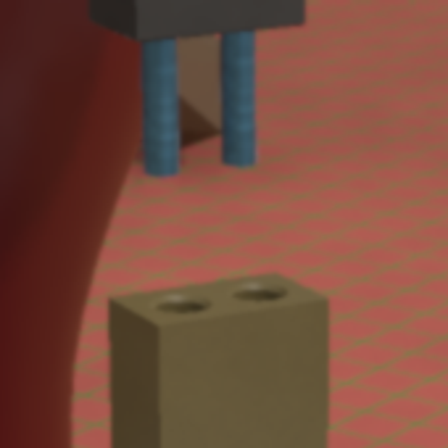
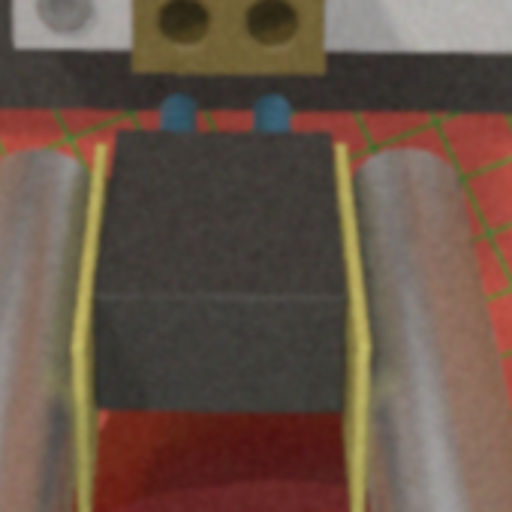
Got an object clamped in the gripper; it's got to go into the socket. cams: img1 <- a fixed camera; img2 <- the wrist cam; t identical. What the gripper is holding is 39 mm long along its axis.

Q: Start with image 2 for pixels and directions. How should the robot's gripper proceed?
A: Shift the object 3 mm toward the viewer. Then push it straight in.
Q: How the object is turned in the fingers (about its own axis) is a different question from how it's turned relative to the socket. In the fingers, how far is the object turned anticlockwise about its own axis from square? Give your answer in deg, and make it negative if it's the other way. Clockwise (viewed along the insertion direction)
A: 0
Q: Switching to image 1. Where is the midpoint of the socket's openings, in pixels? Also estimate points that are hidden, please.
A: (219, 297)
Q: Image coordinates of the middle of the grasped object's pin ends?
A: (200, 167)
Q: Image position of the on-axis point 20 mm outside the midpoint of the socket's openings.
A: (217, 83)
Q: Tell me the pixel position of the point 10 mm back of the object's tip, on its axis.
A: (198, 59)
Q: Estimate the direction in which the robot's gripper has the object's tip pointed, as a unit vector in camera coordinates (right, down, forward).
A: [-0.05, 0.92, 0.39]
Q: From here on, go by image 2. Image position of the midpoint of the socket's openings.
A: (228, 24)
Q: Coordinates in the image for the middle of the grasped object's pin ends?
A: (225, 111)
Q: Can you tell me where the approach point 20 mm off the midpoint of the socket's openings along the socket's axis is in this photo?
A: (224, 116)
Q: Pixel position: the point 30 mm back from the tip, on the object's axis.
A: (221, 286)
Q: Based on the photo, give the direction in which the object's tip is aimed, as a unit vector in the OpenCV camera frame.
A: [0.01, -0.30, 0.95]
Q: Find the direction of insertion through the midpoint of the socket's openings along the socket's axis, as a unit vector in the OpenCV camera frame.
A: [0.02, -0.30, 0.95]
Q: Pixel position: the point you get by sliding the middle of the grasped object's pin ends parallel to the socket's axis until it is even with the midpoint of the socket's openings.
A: (227, 59)
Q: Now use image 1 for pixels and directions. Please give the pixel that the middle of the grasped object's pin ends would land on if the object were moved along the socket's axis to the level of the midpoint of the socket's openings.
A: (201, 288)
